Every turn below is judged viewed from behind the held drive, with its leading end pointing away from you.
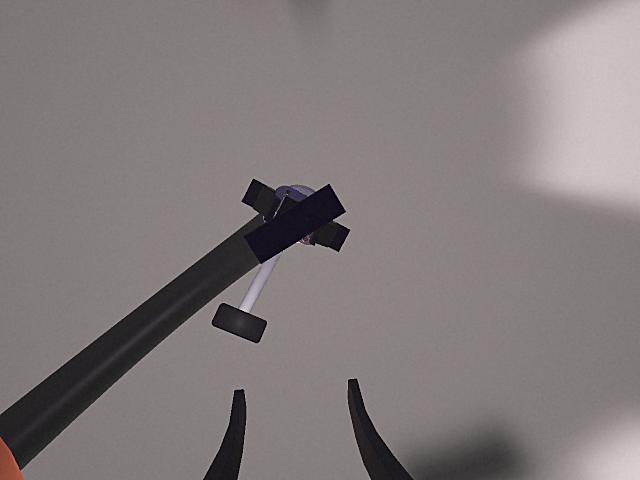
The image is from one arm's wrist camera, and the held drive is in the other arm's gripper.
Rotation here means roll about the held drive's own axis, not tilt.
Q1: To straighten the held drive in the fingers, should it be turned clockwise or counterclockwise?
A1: clockwise
